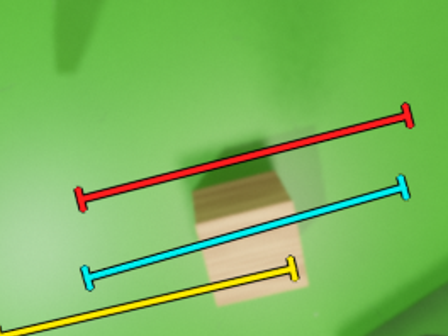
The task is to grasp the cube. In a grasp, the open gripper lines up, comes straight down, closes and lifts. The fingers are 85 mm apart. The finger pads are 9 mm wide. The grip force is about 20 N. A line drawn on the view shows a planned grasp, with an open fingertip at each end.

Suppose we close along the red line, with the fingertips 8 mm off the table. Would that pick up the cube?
No.
